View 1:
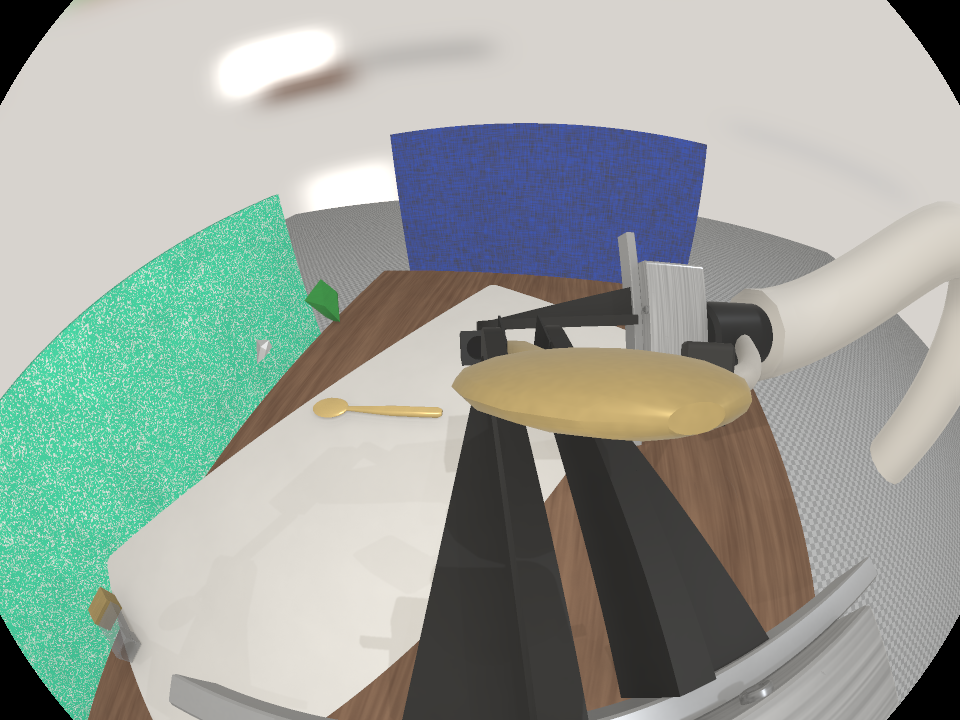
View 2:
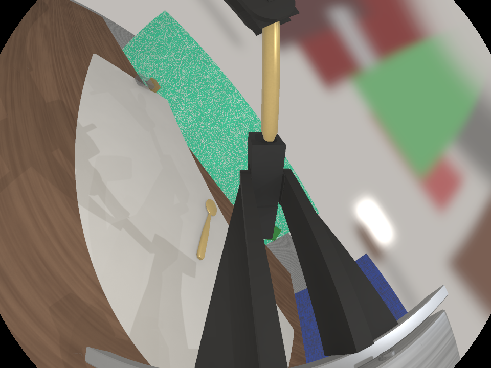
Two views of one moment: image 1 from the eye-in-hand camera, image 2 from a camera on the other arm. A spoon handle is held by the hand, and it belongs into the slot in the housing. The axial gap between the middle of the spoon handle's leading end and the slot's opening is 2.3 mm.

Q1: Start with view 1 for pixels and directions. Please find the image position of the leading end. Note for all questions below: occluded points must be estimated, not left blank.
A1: (504, 347)
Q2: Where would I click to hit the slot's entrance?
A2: (483, 347)
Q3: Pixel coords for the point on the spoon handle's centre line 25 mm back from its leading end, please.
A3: (509, 349)
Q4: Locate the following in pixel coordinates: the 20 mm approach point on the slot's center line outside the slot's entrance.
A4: (487, 348)
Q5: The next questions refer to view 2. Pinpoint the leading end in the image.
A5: (268, 139)
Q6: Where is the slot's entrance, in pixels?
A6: (265, 137)
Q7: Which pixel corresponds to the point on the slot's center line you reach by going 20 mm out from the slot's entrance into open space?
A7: (267, 98)
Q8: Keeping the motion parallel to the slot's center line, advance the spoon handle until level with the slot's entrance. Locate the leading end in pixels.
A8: (268, 144)
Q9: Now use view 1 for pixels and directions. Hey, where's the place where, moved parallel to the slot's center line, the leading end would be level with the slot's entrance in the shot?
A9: (503, 347)
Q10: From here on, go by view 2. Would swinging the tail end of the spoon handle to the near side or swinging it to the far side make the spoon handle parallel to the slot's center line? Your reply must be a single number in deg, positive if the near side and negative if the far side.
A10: 4
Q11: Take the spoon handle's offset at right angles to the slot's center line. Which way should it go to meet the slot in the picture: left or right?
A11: Left
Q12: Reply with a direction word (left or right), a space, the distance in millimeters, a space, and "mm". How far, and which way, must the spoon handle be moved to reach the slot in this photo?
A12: left 1.5 mm
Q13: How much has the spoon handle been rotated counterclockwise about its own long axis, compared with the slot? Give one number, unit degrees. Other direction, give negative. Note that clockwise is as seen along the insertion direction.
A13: 0
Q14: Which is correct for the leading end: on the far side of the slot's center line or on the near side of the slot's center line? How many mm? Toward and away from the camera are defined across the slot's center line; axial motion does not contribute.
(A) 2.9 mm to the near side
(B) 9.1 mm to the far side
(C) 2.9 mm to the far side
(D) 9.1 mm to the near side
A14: D
